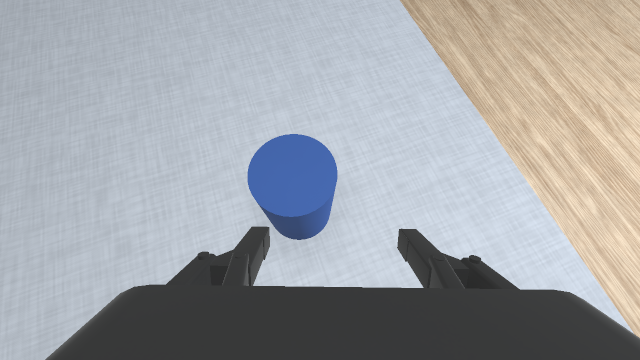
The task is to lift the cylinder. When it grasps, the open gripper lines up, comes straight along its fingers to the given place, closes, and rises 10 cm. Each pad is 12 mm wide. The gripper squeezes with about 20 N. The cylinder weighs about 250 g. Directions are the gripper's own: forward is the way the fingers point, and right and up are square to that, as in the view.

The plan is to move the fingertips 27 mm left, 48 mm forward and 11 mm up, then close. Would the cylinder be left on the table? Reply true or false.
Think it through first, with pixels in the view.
Open fingertips: (244, 192) and (343, 194)
Their height above the table: 79 mm
Way in: clear.
The fingers overlap it by 21 mm from their tips.
Width at the pads: 60 mm
Once gripped, the pads press on it about 10° from head-on.
Weight: about 250 g
Center of mass: (296, 194)
The pads can hold that.
Answer: false

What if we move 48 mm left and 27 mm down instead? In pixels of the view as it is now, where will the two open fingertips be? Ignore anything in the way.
(188, 278) and (312, 279)

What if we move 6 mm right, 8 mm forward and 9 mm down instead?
(282, 244) and (402, 246)

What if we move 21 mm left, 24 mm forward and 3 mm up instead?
(242, 214) and (354, 216)

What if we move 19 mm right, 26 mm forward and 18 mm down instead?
(305, 245) and (412, 246)

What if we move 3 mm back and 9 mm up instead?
(268, 223) and (400, 225)

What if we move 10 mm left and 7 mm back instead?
(247, 242) and (382, 243)

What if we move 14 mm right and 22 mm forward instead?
(297, 222) and (409, 223)

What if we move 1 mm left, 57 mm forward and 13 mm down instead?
(282, 220) and (374, 221)
